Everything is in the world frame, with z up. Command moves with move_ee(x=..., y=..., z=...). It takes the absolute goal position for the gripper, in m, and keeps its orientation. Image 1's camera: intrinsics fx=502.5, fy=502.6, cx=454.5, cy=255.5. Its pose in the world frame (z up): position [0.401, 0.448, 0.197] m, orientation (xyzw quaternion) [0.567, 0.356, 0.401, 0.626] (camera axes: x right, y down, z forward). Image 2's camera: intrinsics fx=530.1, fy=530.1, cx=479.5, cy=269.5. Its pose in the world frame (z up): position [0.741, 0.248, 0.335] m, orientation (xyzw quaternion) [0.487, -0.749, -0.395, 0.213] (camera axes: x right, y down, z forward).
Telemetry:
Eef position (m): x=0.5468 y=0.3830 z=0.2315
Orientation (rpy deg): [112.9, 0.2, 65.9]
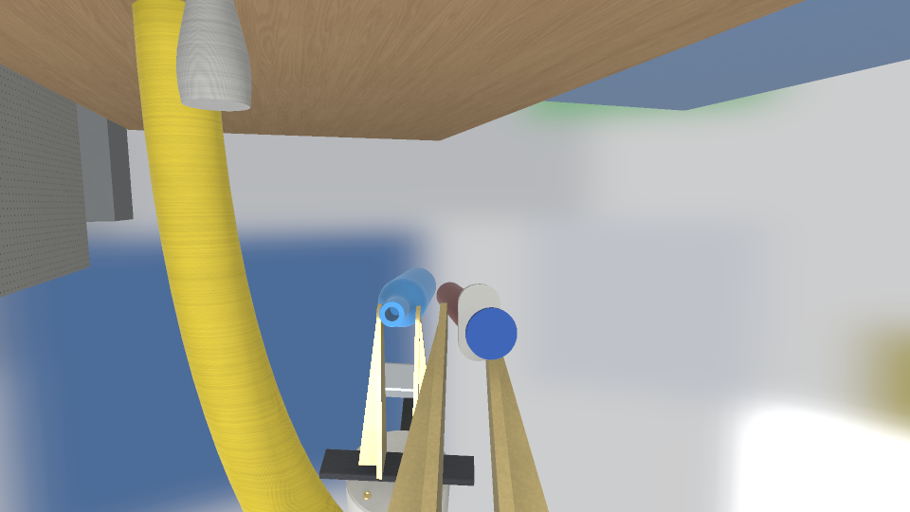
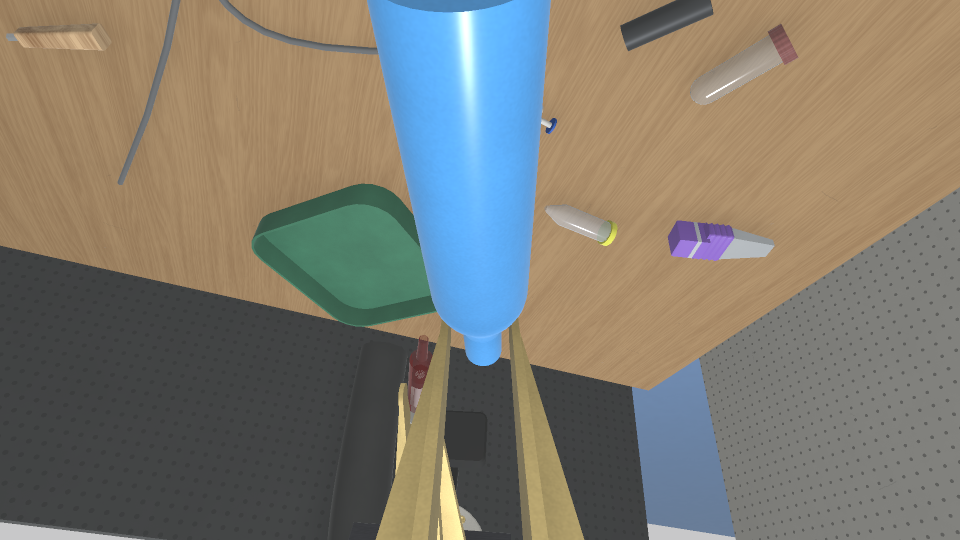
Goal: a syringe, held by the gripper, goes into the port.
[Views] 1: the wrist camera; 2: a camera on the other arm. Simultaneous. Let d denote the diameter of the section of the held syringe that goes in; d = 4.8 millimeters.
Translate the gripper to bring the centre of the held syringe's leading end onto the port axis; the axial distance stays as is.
move_ee(x=0.5357, y=0.3603, z=0.2455)
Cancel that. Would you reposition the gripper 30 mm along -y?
move_ee(x=0.5468, y=0.3530, z=0.2315)
